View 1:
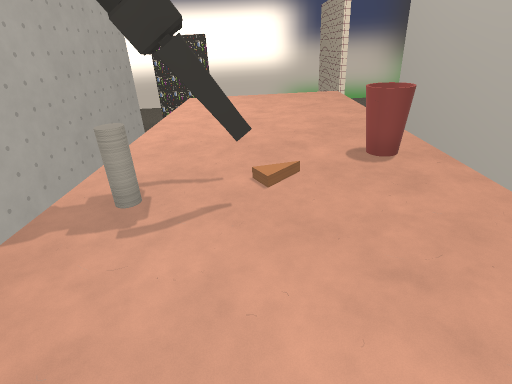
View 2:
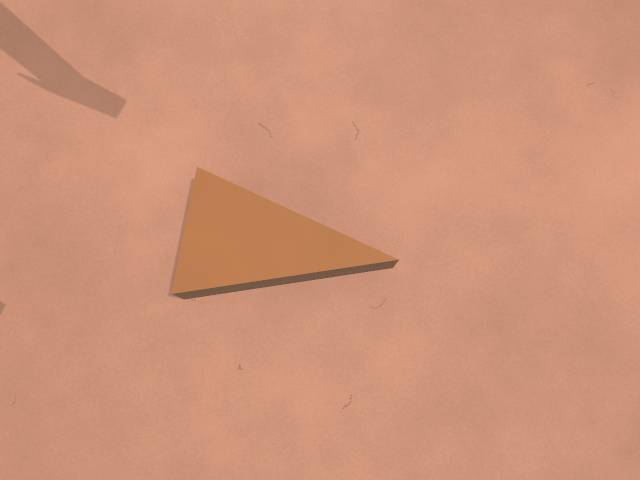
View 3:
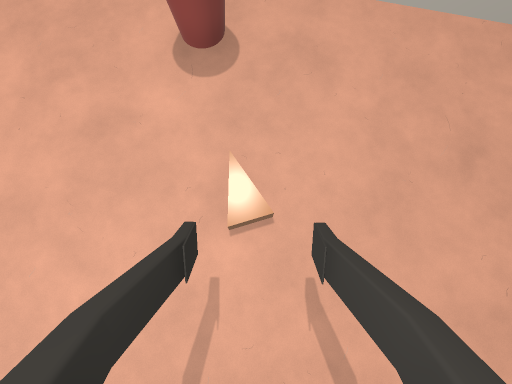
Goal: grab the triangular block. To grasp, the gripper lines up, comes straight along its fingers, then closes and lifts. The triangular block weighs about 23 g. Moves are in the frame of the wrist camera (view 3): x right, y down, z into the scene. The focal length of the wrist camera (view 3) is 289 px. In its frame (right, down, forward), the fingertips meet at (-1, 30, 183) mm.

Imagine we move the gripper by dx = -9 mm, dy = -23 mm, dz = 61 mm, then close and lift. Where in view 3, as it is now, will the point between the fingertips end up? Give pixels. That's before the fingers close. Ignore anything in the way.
(244, 200)

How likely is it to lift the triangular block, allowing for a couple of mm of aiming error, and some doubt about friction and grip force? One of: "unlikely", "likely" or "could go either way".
unlikely

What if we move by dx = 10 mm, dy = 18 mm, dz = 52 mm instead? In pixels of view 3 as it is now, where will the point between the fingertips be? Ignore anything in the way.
(266, 250)

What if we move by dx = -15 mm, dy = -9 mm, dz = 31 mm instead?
(234, 219)

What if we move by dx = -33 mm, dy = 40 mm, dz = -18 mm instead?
(197, 314)

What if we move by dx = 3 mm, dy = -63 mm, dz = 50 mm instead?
(258, 150)
